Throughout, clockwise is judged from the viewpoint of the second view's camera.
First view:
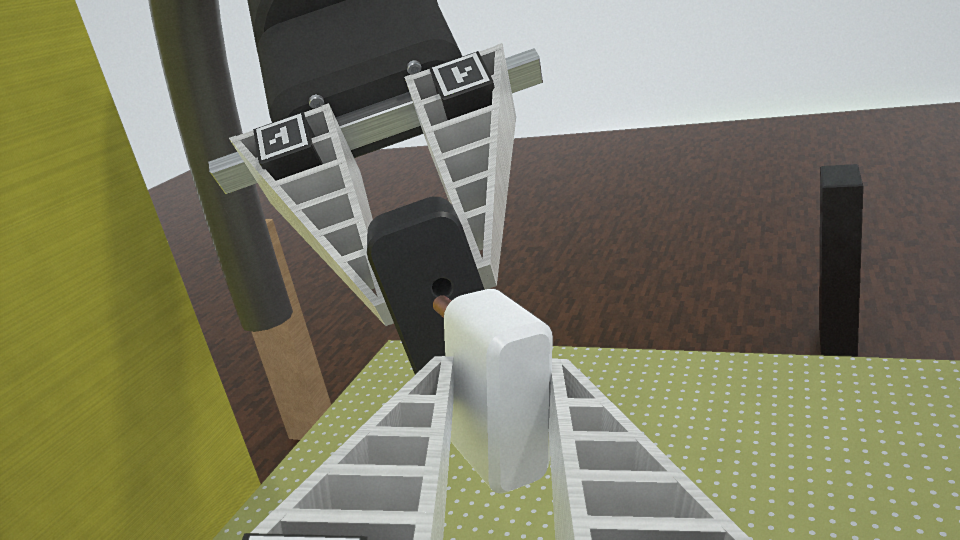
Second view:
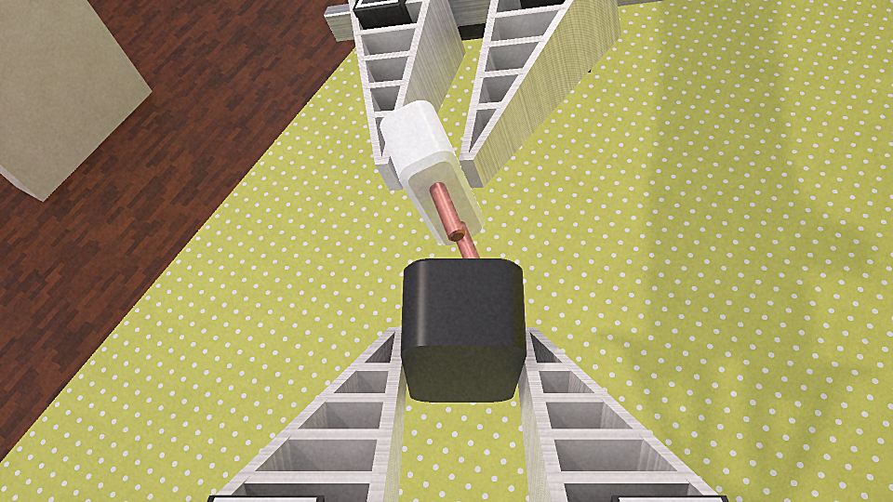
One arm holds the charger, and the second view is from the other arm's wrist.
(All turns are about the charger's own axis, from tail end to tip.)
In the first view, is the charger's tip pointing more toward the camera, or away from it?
Away

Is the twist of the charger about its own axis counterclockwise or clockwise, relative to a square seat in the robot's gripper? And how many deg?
2.1° clockwise

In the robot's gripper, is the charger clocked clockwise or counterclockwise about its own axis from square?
Clockwise

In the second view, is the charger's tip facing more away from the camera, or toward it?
Toward
